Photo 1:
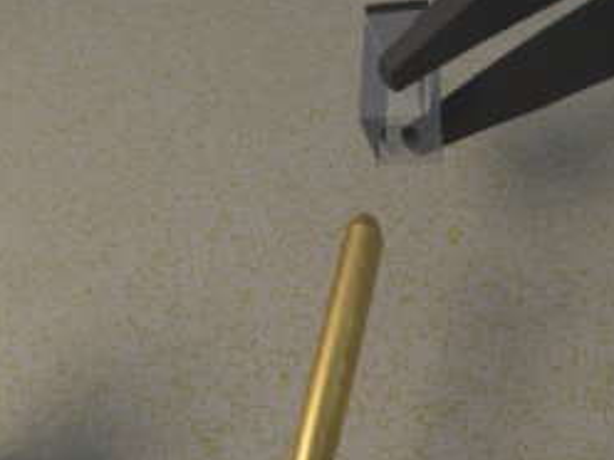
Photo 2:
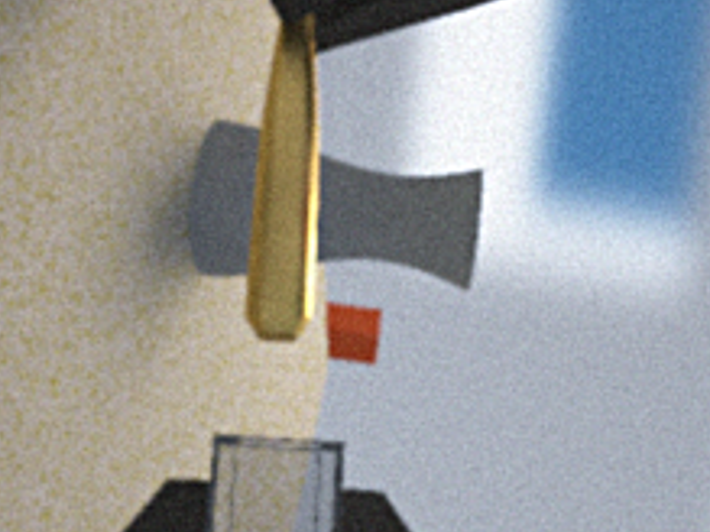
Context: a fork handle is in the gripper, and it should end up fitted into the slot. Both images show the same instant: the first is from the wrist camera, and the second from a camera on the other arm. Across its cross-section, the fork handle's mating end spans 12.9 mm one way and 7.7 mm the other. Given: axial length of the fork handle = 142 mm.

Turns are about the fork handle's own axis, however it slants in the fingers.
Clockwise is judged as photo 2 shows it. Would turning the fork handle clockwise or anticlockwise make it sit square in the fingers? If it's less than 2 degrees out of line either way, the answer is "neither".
Anticlockwise
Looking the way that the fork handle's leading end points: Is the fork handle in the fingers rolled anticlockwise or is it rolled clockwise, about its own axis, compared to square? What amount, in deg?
24.2 degrees anticlockwise
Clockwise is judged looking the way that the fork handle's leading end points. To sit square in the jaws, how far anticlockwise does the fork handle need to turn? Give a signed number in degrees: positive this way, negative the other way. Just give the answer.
-24.2
